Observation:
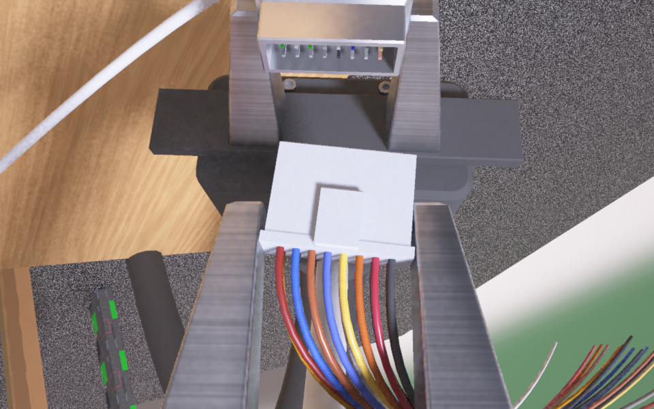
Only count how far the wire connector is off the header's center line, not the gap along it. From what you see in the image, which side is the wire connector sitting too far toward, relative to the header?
The right

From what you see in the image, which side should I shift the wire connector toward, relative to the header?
The left

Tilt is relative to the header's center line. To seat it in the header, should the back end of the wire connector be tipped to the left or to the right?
right

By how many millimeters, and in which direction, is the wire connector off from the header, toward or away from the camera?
2.8 mm away from the camera

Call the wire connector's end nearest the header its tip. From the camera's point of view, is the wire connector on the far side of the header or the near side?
The far side

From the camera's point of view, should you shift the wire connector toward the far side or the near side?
The near side
